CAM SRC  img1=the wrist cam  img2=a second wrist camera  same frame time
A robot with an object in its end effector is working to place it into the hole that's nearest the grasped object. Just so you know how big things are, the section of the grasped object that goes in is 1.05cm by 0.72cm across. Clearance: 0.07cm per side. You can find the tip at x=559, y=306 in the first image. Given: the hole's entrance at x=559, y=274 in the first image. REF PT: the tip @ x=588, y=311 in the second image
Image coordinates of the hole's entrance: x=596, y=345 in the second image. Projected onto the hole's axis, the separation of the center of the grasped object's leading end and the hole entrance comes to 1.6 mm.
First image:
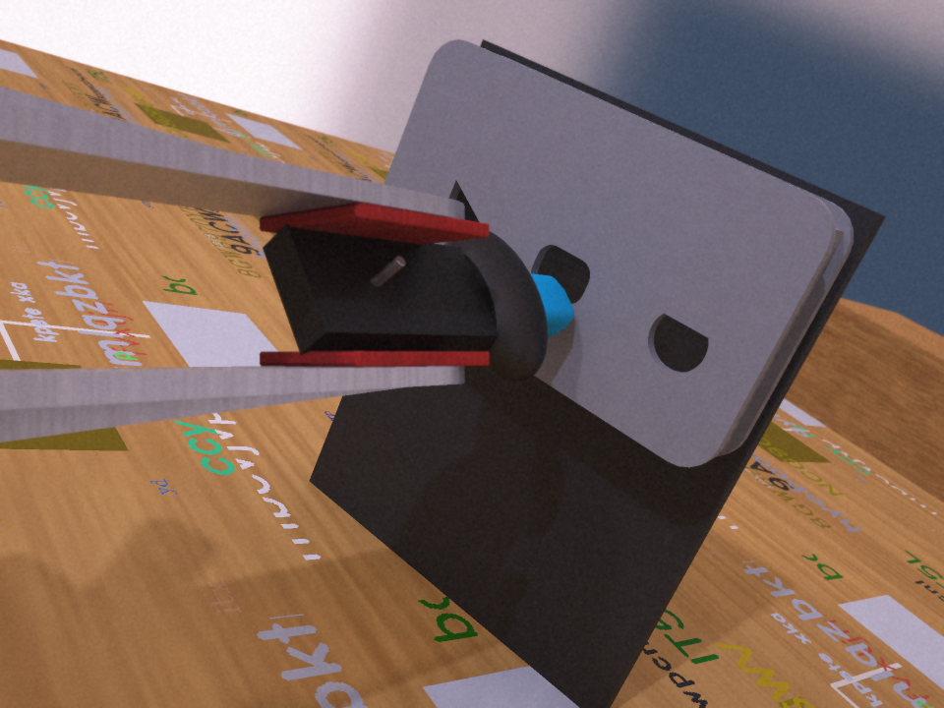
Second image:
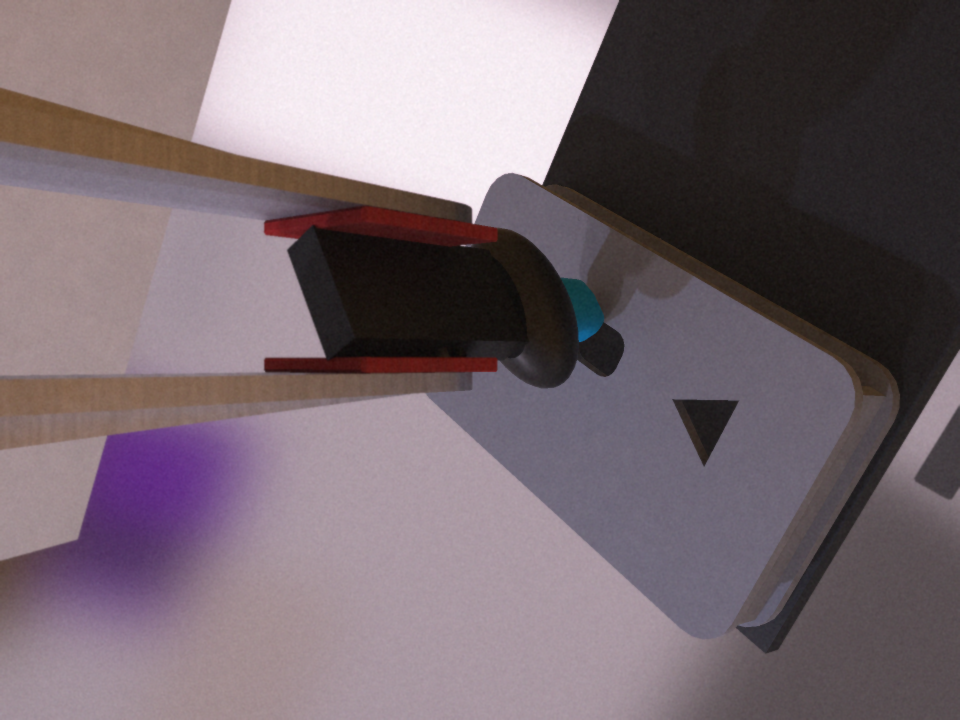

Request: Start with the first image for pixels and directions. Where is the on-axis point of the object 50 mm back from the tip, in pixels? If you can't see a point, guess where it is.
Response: x=359, y=292

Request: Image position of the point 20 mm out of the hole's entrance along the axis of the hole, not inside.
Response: x=502, y=271

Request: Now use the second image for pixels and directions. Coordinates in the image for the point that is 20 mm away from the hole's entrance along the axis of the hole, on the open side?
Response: x=518, y=338

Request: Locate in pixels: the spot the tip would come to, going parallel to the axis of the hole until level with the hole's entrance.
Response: x=594, y=312

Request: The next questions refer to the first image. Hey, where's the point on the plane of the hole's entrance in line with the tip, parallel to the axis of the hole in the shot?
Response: x=563, y=306

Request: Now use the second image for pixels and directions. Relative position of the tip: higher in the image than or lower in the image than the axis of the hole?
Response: Higher

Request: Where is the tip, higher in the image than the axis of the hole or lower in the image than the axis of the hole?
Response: Higher

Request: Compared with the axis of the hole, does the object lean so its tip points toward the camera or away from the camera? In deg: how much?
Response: Away, 6.2°

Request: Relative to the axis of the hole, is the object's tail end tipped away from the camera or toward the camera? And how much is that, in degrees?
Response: Toward, 6.2°

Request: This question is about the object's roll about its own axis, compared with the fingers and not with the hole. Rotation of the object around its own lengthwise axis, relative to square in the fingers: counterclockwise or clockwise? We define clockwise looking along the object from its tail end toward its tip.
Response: Counterclockwise

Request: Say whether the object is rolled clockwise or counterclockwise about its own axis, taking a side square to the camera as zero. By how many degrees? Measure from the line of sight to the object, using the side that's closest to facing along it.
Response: Counterclockwise, 34.0°

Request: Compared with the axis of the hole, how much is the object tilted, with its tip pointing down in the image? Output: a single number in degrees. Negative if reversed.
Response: -2.0

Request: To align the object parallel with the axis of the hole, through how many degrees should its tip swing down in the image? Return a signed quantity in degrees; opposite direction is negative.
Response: 2.0

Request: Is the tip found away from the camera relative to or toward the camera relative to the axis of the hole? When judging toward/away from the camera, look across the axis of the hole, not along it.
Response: Away

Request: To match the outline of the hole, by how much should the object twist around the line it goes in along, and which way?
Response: Anticlockwise, 32.0°.

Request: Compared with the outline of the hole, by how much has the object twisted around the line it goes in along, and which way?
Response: Clockwise, 32.0°.

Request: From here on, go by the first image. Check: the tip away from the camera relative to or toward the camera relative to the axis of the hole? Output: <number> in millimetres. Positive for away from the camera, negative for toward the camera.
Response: -1.0

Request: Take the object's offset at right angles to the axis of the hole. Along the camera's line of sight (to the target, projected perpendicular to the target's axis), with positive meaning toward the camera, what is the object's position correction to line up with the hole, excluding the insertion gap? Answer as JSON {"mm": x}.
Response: {"mm": -1.0}
